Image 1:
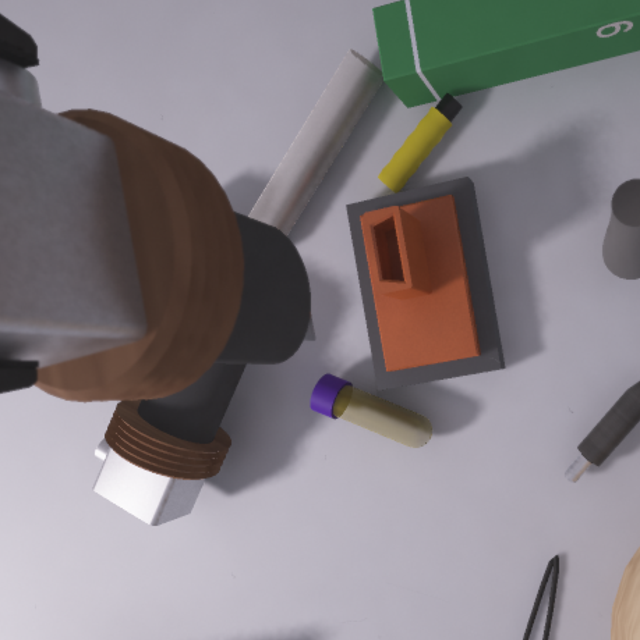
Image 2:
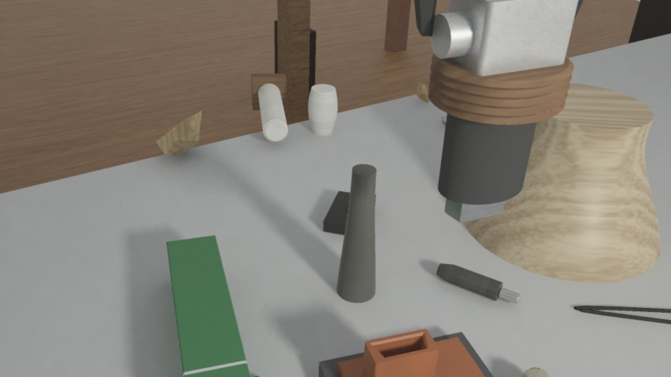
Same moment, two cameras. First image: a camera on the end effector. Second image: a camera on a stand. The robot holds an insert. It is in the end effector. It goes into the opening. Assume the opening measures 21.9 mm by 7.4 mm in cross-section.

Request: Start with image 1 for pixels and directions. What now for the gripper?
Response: Swing the insert's tail end 4° toward the camera, pivoting on its tip. Turn it 3° clockwise, as seen from its tail end. Move the insert 2.04 cm up in the image and 0.67 cm away from the camera. Then slide it straight in.
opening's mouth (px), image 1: (387, 250)
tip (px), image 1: (294, 299)
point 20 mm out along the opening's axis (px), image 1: (363, 239)
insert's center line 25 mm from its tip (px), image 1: (223, 285)
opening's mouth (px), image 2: (401, 345)
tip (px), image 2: (475, 212)
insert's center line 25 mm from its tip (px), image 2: (486, 152)
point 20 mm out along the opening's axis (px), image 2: (406, 306)
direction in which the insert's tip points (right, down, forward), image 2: [-0.01, 0.83, 0.55]
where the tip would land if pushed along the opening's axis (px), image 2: (452, 340)
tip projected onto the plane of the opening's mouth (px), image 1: (389, 315)

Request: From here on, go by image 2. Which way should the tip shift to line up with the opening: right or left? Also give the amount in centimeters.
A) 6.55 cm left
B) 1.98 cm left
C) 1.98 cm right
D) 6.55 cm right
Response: B

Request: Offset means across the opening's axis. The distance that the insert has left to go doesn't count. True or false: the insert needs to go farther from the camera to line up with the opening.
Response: False

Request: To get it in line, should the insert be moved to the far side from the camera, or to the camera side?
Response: To the camera side, 8.2 mm.
